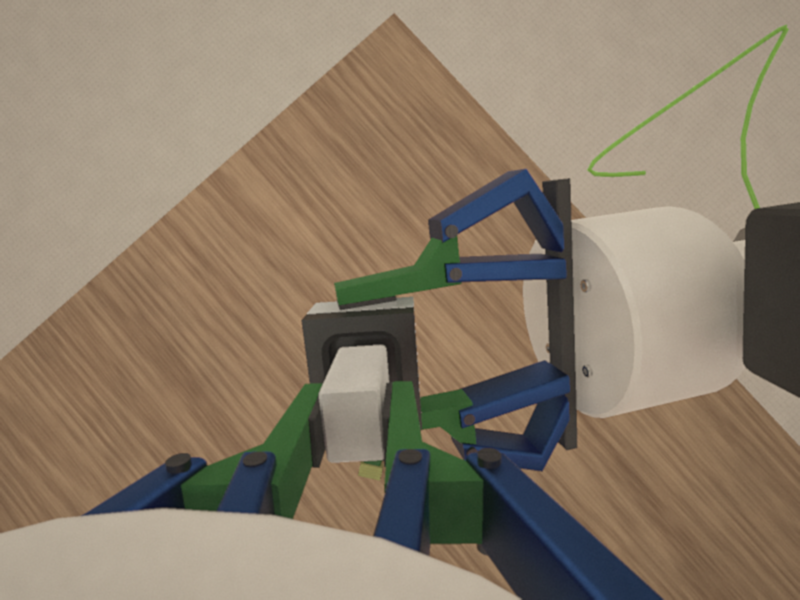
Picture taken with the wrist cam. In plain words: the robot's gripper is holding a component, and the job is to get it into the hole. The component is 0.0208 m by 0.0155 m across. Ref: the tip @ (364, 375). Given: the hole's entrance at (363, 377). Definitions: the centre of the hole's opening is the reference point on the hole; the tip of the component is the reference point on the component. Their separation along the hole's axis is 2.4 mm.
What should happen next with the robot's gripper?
It's lined up and straight, so push it straight in.

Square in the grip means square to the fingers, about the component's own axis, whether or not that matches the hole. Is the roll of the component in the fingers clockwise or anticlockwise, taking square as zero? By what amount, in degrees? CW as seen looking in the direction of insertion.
2° anticlockwise

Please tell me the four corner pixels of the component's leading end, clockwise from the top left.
(340, 349), (383, 346), (388, 401), (346, 403)

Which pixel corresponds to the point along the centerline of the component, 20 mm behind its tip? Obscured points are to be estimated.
(358, 403)

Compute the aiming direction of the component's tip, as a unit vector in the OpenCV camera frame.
[0.02, -0.23, 0.97]

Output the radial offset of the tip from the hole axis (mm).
1.7
